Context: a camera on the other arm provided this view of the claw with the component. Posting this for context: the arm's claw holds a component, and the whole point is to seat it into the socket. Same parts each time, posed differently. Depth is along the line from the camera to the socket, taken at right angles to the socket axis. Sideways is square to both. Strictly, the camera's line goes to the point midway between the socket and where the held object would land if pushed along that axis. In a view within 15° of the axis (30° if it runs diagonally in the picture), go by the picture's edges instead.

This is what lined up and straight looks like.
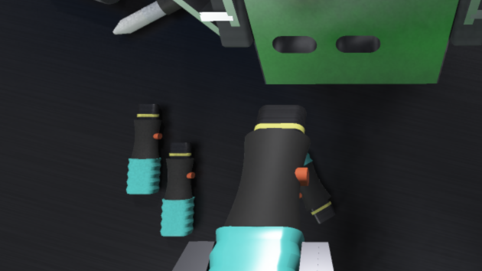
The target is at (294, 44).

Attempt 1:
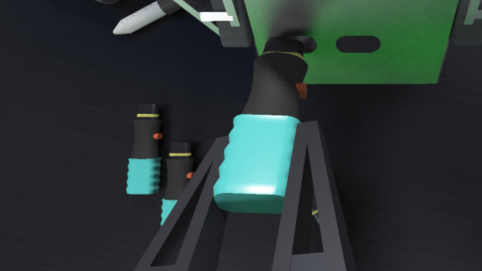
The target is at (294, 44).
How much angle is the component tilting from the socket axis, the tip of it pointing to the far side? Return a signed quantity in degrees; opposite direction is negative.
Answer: 0.0
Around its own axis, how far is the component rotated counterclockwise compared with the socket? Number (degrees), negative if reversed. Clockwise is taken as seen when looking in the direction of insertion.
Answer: -3.6
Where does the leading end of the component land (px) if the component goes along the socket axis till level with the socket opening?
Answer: (285, 44)
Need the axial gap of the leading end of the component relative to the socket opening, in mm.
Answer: 0.5

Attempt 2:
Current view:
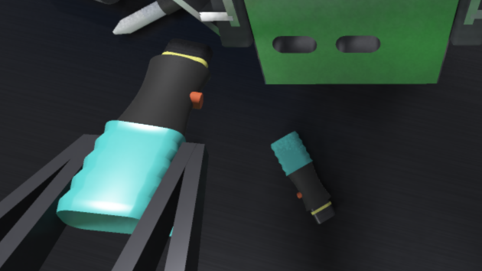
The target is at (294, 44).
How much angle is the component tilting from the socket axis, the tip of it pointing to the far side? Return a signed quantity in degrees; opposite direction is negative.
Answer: 0.0
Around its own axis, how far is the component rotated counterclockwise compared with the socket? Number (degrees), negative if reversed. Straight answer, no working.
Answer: -16.2
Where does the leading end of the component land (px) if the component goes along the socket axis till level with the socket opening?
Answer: (198, 33)
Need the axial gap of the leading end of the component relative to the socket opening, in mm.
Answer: 6.0
